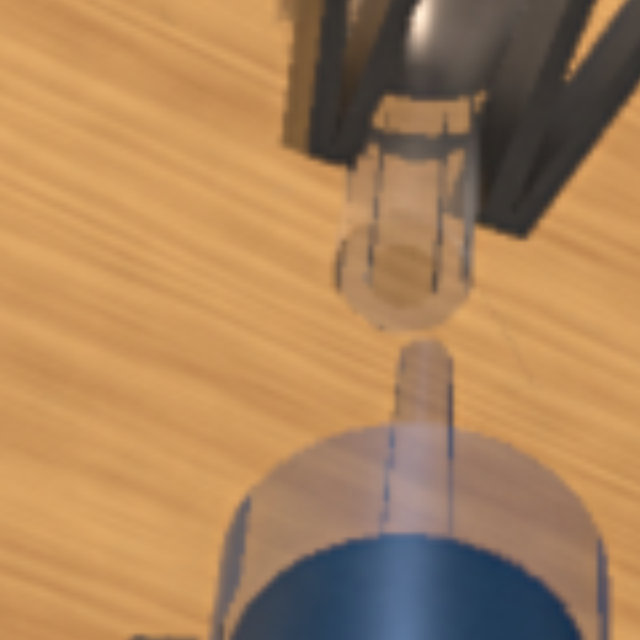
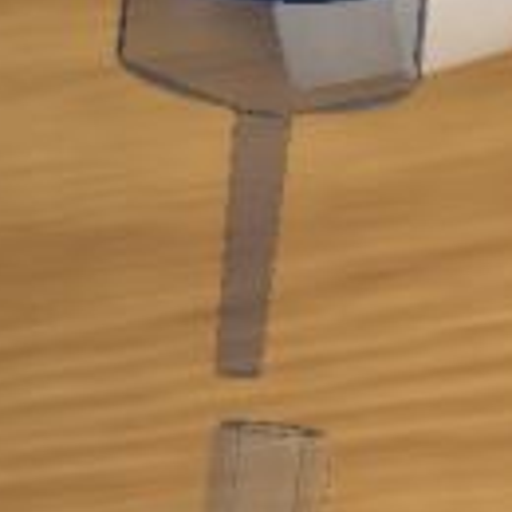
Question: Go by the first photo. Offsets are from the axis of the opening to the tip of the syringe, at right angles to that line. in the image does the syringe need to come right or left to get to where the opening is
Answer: left
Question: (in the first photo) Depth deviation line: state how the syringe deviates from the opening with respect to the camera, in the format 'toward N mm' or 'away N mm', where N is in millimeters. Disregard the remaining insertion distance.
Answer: away 4 mm
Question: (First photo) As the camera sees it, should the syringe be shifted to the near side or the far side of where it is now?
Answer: the near side
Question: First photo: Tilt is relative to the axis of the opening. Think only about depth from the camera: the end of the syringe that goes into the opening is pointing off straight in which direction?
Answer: Toward the camera
